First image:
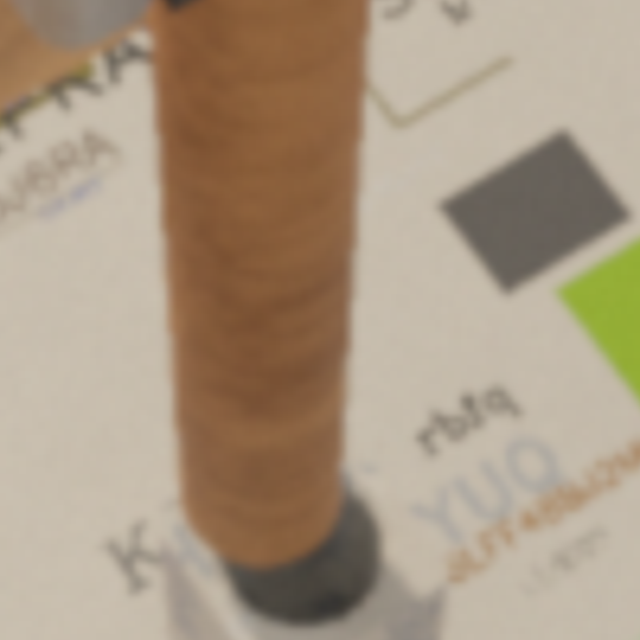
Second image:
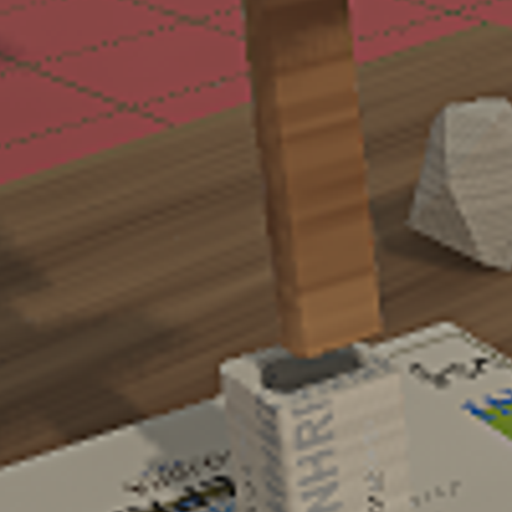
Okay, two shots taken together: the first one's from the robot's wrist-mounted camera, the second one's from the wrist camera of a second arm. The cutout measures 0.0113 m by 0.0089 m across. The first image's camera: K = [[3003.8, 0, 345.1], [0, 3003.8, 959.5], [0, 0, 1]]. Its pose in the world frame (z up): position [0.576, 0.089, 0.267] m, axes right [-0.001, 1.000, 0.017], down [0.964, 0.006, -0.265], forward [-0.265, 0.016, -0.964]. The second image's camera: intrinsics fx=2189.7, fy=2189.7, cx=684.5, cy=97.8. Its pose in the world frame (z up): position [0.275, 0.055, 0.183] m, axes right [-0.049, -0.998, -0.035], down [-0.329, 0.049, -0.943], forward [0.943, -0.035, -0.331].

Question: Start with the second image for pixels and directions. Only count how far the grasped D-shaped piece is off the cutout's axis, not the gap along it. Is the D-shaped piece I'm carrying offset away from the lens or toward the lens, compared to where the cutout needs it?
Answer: It's offset toward the lens.
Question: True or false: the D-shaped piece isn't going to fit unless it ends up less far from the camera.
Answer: False
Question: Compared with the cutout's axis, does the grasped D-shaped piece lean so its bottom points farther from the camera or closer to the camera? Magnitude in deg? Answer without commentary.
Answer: 0 deg
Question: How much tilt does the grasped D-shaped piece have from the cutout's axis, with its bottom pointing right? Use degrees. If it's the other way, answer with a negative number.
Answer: +1
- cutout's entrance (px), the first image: (303, 547)
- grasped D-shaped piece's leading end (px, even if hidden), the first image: (260, 494)
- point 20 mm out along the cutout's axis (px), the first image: (304, 419)
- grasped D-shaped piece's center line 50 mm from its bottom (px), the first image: (259, 83)
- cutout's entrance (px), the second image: (310, 367)
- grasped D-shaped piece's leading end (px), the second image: (331, 340)
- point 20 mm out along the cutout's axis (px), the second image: (293, 199)
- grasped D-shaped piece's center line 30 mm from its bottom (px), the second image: (303, 80)
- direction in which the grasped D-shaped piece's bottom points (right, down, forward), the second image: [0.04, 0.94, 0.34]
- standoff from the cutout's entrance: 4.1 mm
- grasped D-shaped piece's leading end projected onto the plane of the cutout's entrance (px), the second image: (334, 374)
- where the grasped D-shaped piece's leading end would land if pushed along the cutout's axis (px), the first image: (260, 519)
